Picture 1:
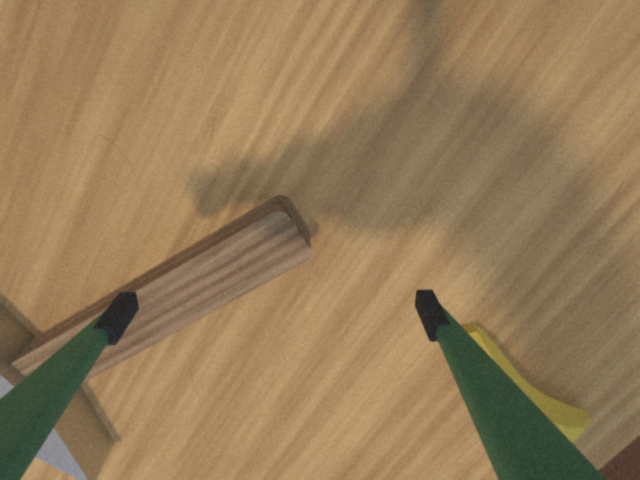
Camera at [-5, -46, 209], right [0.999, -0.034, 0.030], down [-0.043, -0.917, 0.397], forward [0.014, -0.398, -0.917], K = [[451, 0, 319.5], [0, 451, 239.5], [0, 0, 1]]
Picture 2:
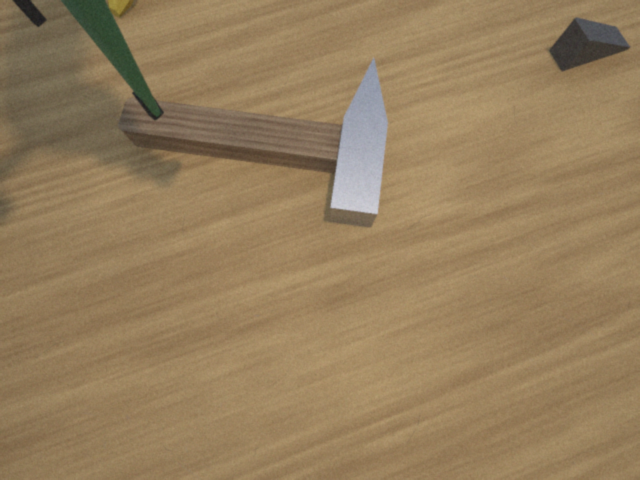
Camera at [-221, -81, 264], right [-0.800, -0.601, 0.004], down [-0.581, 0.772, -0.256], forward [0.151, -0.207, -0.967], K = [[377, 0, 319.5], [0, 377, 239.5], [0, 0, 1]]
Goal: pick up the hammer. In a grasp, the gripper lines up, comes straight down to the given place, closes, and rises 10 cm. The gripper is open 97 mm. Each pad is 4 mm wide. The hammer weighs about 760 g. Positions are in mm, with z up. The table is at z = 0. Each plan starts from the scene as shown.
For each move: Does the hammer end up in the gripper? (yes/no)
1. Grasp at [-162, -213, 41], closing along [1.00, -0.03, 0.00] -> no
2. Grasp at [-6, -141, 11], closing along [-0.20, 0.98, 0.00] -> no
